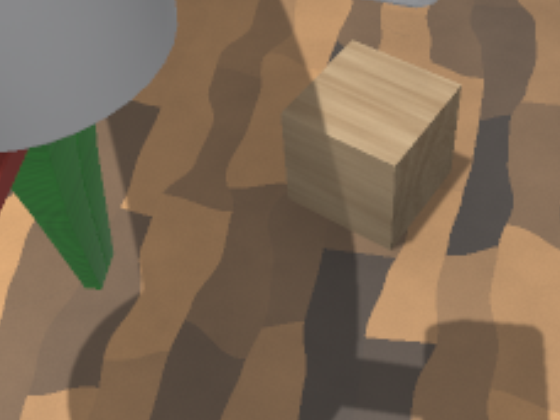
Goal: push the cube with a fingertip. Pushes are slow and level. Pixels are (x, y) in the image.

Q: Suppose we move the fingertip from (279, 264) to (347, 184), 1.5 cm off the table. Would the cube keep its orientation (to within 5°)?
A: Yes
